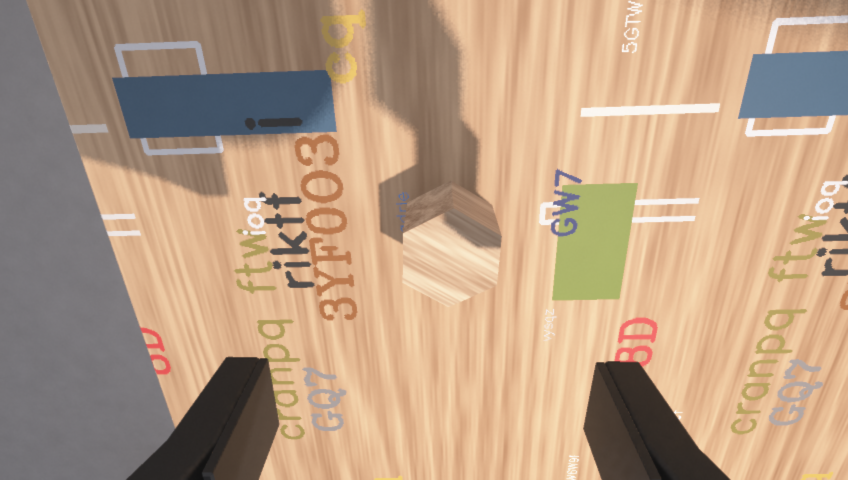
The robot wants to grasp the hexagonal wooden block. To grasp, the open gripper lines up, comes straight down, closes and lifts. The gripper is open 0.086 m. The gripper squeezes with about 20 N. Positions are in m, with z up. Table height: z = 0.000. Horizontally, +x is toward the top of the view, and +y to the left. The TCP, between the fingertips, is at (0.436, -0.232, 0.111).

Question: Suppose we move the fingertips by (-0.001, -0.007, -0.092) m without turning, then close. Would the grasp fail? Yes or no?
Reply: No

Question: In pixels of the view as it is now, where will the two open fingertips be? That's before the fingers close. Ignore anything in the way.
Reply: (352, 247) and (544, 249)

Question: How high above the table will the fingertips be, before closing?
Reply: 0.019 m
